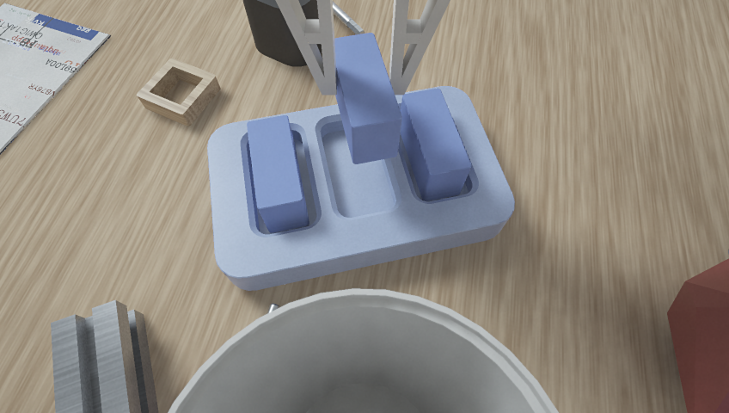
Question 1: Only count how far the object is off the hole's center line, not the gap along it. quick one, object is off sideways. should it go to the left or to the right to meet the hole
to the left
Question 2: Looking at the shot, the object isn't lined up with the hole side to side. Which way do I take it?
Left
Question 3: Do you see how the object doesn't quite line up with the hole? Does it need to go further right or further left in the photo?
It needs to go further left.
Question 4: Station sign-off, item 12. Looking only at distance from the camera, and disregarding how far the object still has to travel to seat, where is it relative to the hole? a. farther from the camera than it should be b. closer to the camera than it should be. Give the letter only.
a
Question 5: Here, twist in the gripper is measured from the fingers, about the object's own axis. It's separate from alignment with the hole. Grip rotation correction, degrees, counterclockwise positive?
-12.8°
